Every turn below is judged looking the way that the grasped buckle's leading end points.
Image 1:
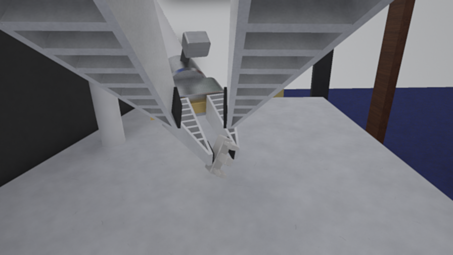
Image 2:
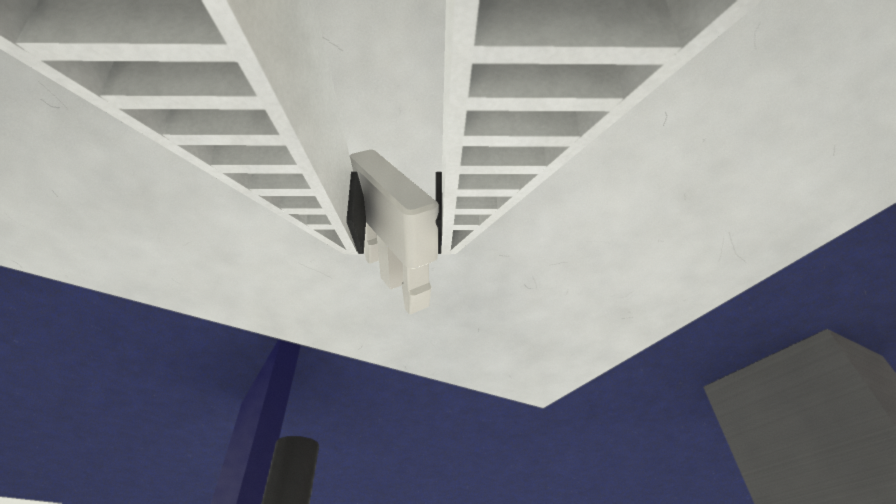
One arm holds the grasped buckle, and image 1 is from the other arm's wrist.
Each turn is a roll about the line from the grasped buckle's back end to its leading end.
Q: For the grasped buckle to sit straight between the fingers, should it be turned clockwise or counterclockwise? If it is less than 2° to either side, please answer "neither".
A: clockwise
